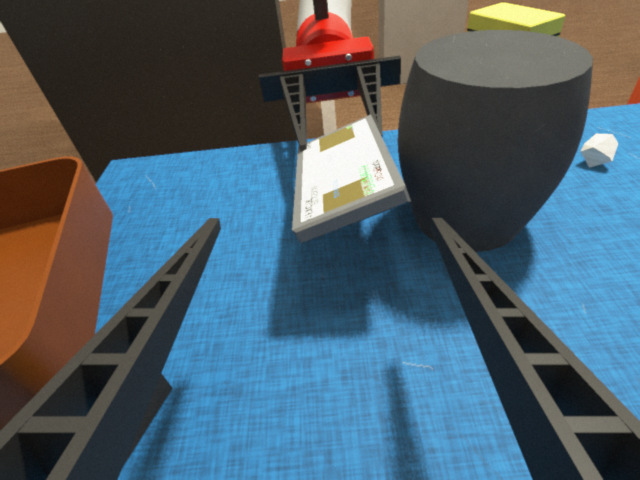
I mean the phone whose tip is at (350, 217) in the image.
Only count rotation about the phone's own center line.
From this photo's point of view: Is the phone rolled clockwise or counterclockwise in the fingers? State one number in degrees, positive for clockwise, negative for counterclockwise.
-17
